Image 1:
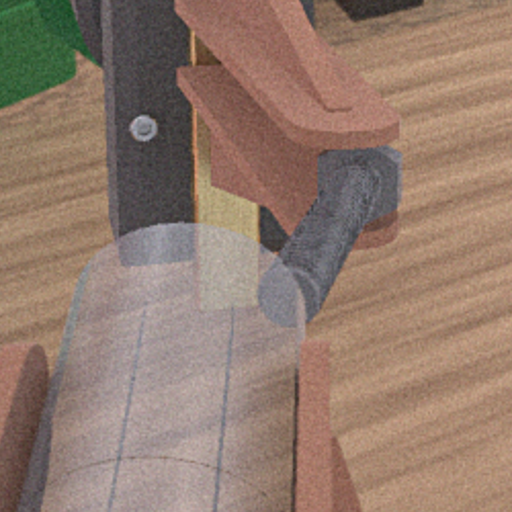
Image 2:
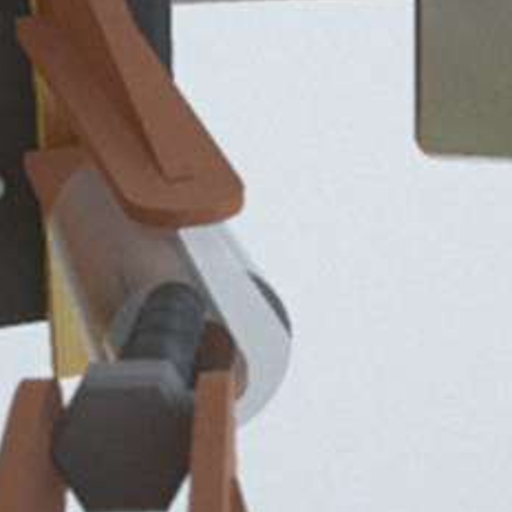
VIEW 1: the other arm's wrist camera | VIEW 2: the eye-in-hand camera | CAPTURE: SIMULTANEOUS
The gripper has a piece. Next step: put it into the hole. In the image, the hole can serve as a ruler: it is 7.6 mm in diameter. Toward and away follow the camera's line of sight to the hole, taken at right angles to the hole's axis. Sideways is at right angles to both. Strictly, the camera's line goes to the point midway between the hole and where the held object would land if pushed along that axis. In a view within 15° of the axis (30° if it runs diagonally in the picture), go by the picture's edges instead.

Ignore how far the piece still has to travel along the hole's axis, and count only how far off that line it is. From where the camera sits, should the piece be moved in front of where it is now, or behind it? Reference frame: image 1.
in front
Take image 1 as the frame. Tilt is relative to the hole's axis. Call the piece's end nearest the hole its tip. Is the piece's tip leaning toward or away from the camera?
It's leaning toward the camera.
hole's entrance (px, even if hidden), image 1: (189, 315)
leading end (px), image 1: (287, 298)
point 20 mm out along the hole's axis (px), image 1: (208, 173)
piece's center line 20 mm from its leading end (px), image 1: (334, 221)
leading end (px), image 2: (174, 310)
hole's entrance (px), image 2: (198, 355)
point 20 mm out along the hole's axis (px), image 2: (254, 462)
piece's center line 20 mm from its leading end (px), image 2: (151, 374)
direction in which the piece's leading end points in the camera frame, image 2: [-0.03, -0.03, 1.00]
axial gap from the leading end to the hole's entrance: 6 mm
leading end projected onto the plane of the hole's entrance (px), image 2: (161, 285)
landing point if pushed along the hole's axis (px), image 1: (286, 344)
